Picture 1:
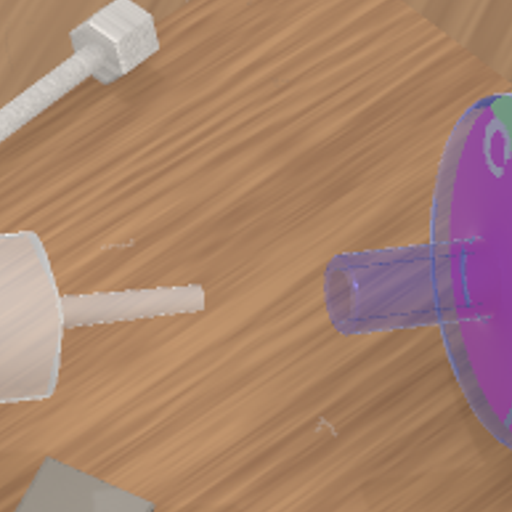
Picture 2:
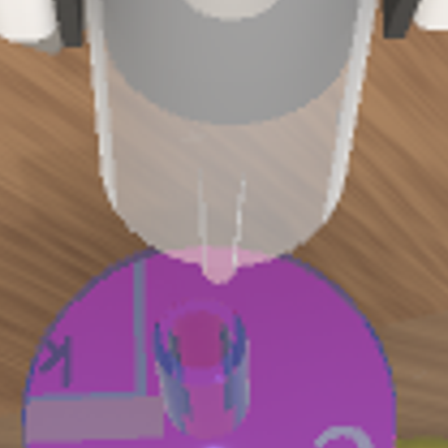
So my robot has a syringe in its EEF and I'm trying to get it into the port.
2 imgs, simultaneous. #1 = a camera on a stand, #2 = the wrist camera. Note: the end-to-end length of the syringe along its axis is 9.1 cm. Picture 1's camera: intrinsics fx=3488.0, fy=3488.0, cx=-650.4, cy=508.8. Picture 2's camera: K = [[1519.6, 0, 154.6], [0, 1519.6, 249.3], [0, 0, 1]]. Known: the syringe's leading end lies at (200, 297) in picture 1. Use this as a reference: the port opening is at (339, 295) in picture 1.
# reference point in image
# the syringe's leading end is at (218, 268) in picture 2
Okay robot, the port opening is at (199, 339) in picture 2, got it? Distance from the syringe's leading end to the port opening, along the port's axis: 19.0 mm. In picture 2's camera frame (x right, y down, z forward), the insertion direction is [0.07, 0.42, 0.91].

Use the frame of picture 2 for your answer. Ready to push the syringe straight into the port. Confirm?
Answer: No. Tilt the syringe's back end 3 degrees left and 3 degrees to the near side, pivoting on its tip. Shift the syringe 3.0 mm left. Then slide it straight in.
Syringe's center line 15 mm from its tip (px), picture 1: (94, 308)
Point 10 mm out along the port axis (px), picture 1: (270, 303)
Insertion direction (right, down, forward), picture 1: [0.99, -0.12, 0.12]
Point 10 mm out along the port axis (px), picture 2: (195, 307)
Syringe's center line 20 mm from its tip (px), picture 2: (222, 174)
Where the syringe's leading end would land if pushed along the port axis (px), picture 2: (224, 333)
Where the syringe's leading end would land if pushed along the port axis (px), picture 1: (331, 281)
